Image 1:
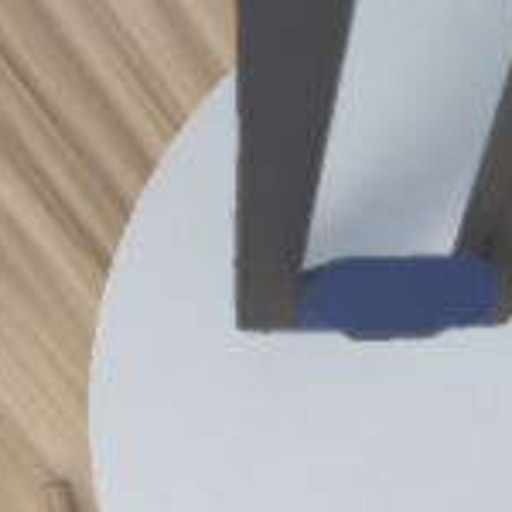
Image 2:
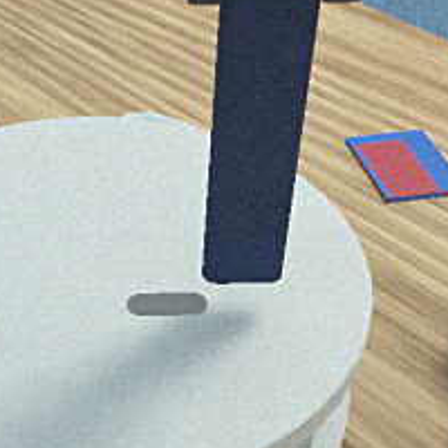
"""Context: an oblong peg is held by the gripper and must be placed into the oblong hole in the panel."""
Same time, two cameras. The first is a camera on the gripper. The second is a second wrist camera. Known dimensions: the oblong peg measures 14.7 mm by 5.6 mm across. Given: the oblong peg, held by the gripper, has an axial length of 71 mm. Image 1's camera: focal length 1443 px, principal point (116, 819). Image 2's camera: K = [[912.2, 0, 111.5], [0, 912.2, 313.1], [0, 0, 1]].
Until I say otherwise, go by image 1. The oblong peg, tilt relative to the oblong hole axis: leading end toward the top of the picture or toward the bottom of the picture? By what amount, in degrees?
0°

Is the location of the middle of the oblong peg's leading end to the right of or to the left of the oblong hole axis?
Left
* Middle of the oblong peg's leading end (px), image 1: (298, 309)
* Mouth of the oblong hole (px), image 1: (394, 314)
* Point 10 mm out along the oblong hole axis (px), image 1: (409, 312)
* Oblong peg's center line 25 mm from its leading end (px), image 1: (325, 305)
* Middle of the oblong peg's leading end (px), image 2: (241, 273)
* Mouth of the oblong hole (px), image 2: (166, 303)
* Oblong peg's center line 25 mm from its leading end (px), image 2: (253, 157)
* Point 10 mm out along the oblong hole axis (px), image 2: (168, 263)
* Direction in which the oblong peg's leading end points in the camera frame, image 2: [0.02, 0.74, 0.67]
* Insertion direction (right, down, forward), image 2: [0.02, 0.74, 0.68]
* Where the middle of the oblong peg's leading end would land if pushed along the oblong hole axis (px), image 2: (238, 305)
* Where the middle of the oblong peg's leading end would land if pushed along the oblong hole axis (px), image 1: (291, 311)

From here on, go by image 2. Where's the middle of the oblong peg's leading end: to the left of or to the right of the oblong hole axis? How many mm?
14 mm right

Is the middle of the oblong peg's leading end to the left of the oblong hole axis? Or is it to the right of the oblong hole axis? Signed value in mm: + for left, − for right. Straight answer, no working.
-14
